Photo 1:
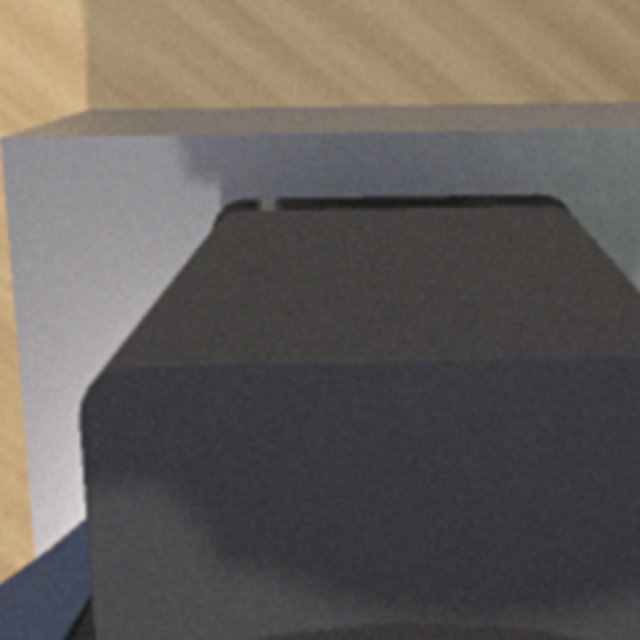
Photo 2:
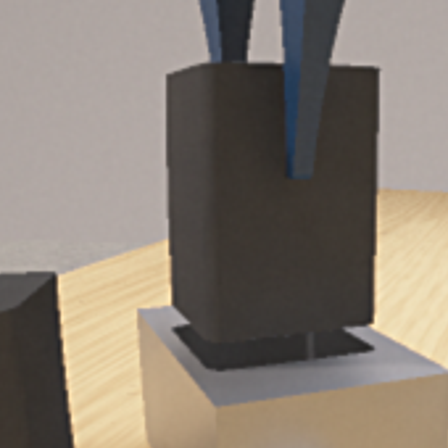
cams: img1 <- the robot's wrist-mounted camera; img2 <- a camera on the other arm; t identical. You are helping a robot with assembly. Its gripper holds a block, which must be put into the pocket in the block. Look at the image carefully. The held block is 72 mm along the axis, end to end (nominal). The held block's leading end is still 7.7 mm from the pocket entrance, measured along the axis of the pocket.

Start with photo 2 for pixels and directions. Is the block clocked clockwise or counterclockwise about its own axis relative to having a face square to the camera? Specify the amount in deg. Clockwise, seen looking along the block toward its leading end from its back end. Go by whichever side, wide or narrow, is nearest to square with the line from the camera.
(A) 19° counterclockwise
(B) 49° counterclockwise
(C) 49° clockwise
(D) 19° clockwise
A

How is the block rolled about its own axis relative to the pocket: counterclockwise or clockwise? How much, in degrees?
0°
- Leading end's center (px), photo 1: (399, 388)
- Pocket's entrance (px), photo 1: (396, 372)
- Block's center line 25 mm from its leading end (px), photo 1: (401, 452)
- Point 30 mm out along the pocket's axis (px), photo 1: (397, 443)
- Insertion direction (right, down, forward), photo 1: [-0.02, -0.21, 0.98]
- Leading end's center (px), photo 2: (267, 313)
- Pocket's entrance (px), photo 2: (268, 337)
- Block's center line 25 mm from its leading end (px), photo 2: (266, 229)
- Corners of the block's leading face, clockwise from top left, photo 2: (168, 303), (312, 288), (380, 324), (210, 345)
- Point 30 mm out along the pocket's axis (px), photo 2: (266, 238)
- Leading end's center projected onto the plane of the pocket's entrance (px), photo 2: (268, 338)
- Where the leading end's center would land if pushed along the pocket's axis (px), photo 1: (398, 372)
